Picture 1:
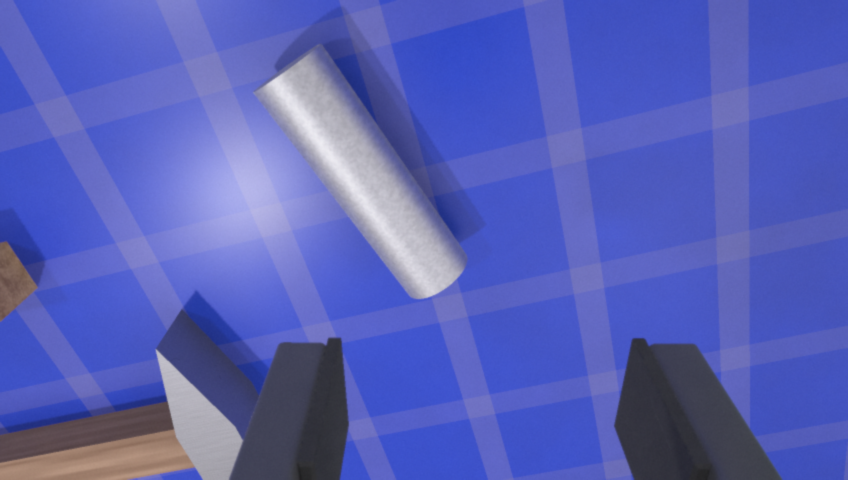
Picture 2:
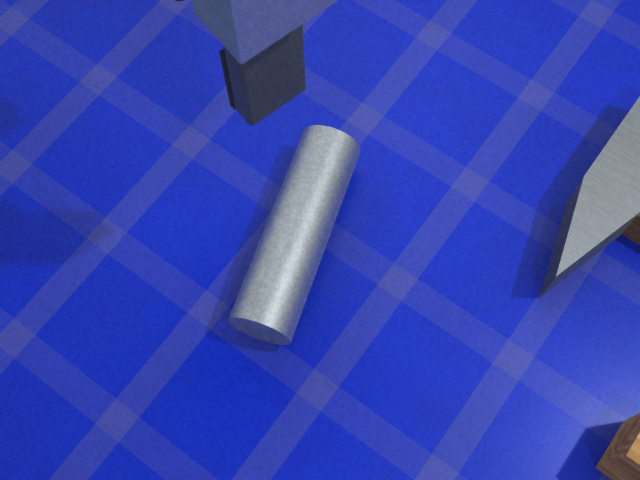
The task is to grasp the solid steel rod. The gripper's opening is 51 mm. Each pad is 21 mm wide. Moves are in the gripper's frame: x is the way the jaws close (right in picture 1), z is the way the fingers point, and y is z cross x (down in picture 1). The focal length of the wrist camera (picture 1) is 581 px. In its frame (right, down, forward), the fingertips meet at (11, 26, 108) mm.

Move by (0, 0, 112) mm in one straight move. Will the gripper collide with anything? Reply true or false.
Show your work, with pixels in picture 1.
Path of the gripper's tip: (483, 382) to (457, 165)
Height above the table: 125 mm to 14 mm
After 98 mm, a finger hits the solid steel rod at (373, 207).
Answer: true

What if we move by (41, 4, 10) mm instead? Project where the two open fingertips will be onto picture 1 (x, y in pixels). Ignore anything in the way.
(557, 364) and (810, 365)

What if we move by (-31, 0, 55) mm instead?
(257, 241) and (447, 241)

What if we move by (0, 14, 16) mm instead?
(359, 380) and (590, 381)

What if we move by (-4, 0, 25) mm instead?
(341, 306) and (571, 306)
